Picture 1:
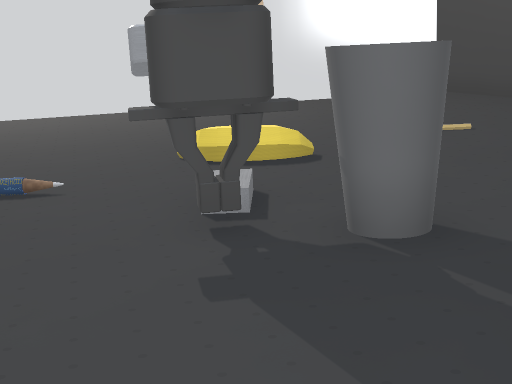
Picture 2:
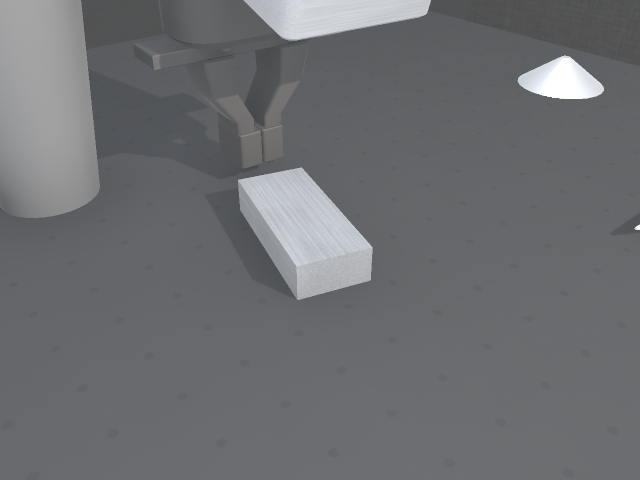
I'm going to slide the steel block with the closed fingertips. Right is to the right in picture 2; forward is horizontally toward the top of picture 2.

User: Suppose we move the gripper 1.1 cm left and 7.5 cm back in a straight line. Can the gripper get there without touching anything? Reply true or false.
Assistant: false
